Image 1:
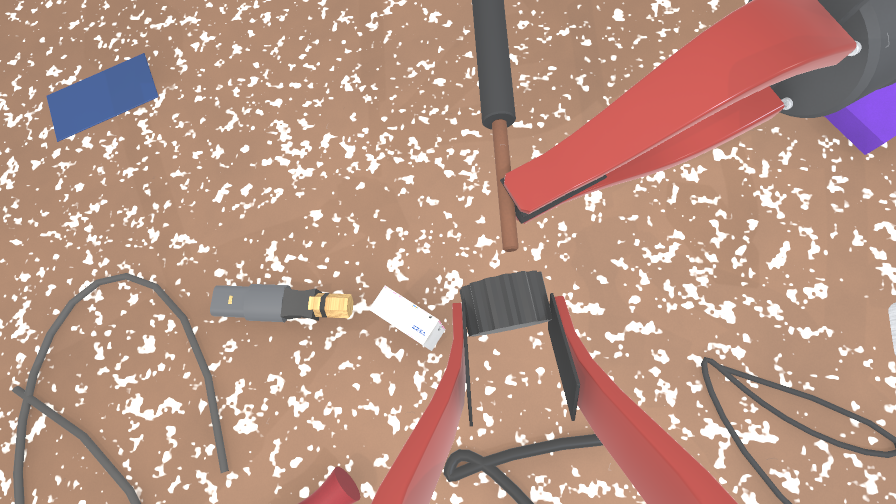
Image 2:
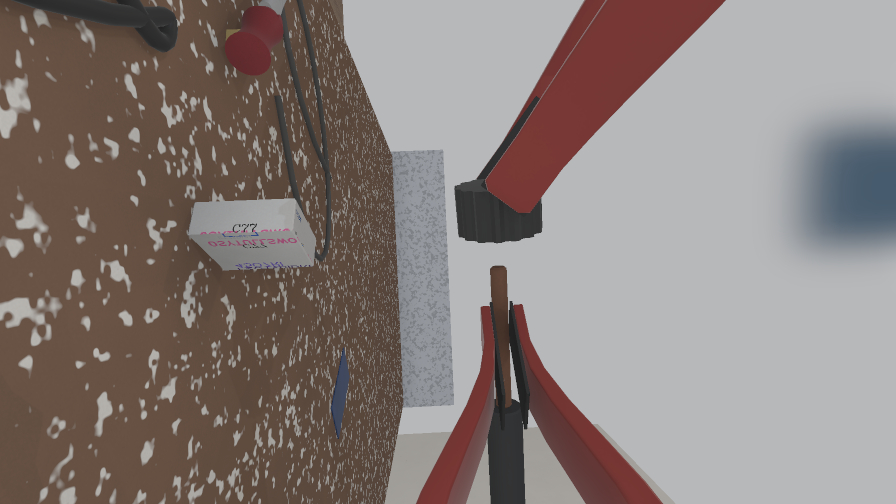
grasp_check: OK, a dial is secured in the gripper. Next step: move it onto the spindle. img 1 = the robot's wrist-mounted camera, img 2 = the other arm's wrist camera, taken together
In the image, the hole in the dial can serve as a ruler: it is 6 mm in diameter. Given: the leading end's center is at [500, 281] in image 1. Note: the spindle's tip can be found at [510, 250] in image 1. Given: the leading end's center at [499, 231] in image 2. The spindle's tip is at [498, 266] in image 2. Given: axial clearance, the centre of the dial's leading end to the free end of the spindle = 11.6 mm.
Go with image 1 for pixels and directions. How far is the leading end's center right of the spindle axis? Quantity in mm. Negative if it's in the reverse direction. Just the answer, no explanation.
-5
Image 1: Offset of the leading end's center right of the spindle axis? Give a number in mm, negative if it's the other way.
-5
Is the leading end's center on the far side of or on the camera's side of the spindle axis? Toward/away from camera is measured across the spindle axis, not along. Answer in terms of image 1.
camera's side
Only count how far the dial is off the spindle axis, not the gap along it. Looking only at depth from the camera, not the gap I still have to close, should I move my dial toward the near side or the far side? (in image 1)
Toward the far side.
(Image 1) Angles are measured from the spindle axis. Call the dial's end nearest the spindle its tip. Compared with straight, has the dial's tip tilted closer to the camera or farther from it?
Closer to the camera.
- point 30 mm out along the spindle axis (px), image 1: [518, 334]
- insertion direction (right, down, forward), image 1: [-0.05, -0.97, 0.24]
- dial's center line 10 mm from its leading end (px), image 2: [498, 202]
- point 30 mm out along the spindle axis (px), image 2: [494, 177]
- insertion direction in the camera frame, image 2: [0.06, 0.98, 0.19]
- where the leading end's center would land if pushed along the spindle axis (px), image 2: [501, 263]
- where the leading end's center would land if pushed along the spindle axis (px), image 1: [497, 250]
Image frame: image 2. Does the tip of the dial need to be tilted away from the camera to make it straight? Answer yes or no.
no
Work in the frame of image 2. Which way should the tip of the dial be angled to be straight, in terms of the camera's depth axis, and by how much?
Toward the camera, 8°
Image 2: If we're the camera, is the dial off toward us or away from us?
away from us
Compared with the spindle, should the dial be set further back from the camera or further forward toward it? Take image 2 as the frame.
Further forward
